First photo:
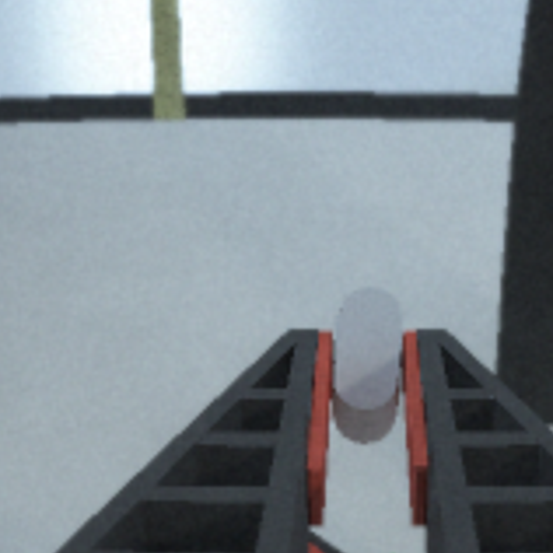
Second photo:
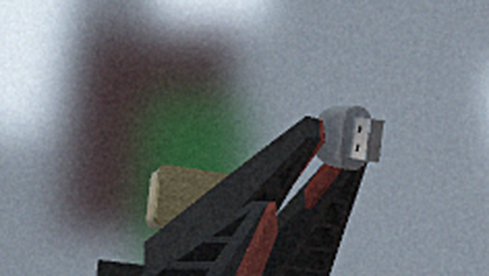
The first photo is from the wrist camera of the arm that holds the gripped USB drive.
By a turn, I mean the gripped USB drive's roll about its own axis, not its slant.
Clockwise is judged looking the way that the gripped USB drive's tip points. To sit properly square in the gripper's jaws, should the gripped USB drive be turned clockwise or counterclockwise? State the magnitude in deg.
Counterclockwise, 4 degrees

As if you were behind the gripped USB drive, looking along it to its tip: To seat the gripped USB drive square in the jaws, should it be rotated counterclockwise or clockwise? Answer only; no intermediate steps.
Counterclockwise
